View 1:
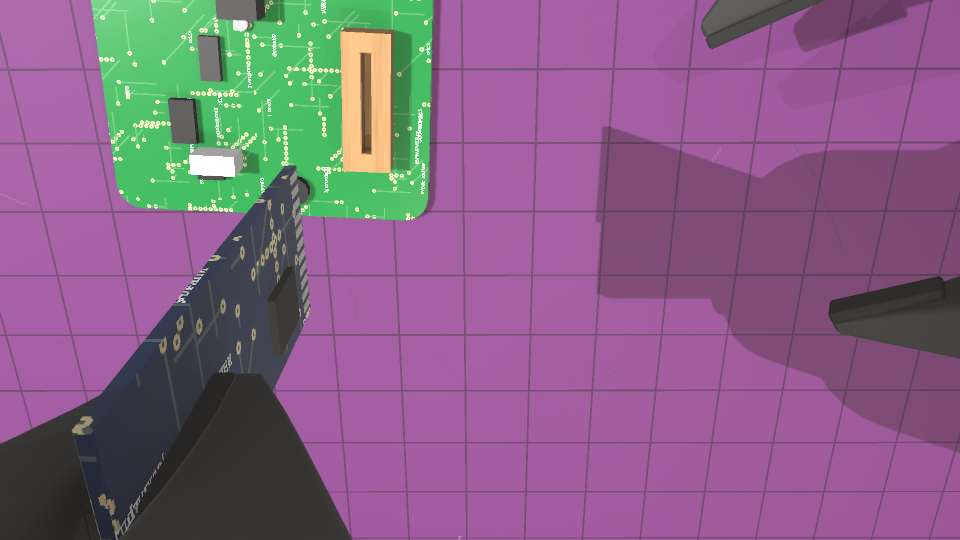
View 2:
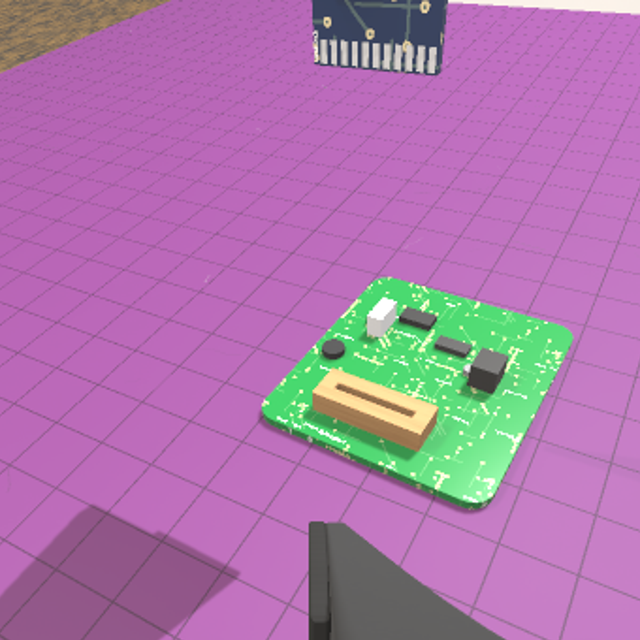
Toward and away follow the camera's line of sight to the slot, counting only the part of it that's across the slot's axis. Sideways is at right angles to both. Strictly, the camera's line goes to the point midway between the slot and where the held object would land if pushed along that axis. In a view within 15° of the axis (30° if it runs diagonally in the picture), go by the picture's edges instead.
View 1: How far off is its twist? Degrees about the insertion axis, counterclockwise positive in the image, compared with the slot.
+3

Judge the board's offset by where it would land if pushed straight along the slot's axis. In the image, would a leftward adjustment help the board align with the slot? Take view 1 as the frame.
Yes

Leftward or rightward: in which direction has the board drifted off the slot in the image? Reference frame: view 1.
Rightward

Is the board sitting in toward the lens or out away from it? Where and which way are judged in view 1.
out

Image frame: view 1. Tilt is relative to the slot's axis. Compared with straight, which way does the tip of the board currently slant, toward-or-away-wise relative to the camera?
Toward the camera
